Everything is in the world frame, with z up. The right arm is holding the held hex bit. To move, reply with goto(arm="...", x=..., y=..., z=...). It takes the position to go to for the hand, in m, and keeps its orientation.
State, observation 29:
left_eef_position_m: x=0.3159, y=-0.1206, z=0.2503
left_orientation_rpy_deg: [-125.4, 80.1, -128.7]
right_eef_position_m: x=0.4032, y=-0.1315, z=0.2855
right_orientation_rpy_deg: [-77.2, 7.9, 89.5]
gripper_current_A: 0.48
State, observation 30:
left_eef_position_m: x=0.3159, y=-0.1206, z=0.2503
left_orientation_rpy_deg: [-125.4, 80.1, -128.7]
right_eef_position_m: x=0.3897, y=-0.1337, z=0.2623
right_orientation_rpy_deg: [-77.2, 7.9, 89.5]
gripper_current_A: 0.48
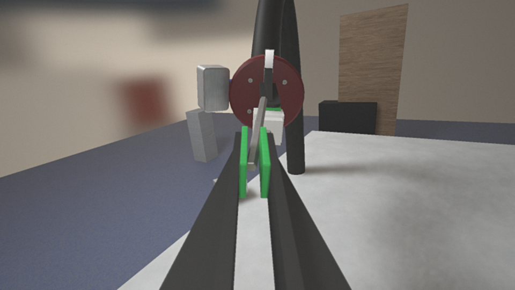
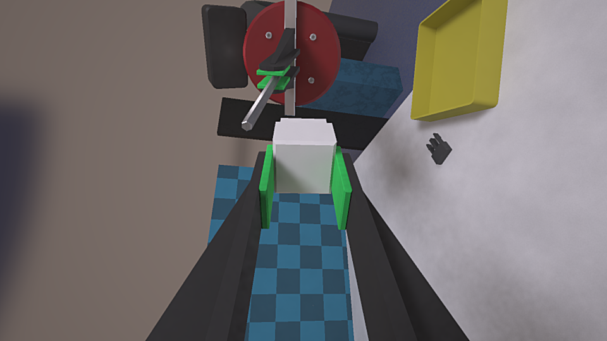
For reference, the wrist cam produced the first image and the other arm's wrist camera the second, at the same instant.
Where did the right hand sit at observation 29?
x=0.4032, y=-0.1315, z=0.2855
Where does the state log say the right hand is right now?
x=0.3897, y=-0.1337, z=0.2623
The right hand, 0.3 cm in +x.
goto(arm="right", x=0.3927, y=-0.1337, z=0.2623)
